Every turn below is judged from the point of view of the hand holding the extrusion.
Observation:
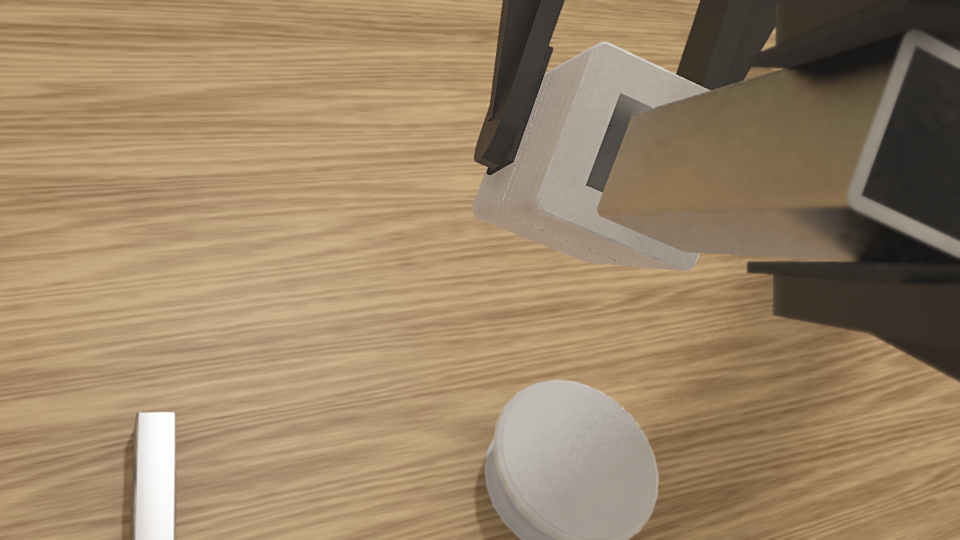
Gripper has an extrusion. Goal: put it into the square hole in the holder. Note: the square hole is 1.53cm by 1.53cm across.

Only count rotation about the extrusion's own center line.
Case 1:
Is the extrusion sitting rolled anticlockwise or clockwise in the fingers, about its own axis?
clockwise

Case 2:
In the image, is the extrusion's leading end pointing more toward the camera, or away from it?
away
